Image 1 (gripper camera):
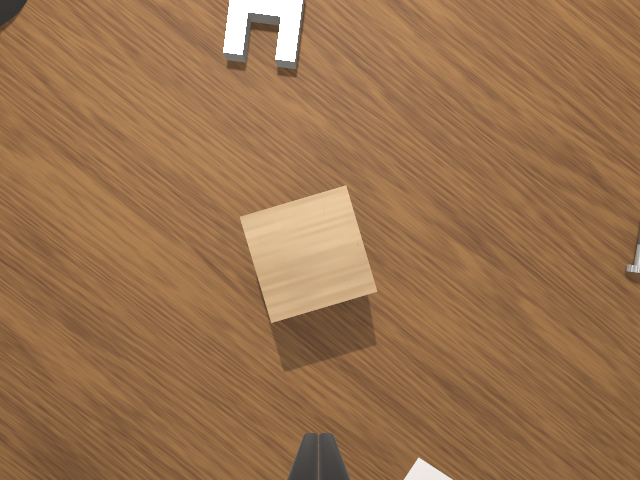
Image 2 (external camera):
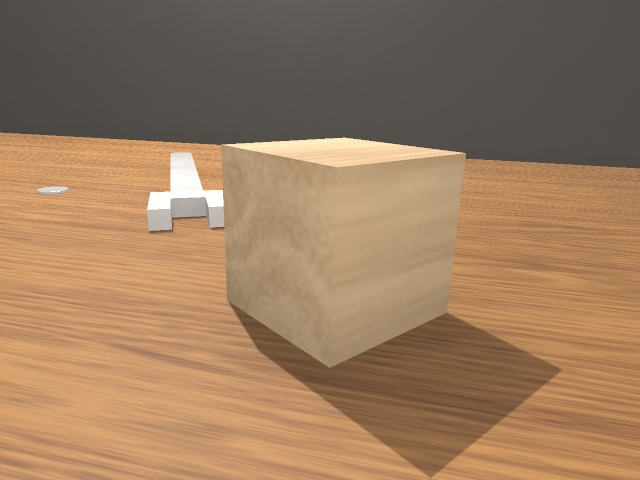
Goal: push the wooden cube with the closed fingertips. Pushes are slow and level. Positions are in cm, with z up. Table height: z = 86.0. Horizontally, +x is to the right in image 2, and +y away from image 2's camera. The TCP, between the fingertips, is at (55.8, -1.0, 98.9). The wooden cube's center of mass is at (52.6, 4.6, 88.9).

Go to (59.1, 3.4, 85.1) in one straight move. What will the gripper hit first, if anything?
The table
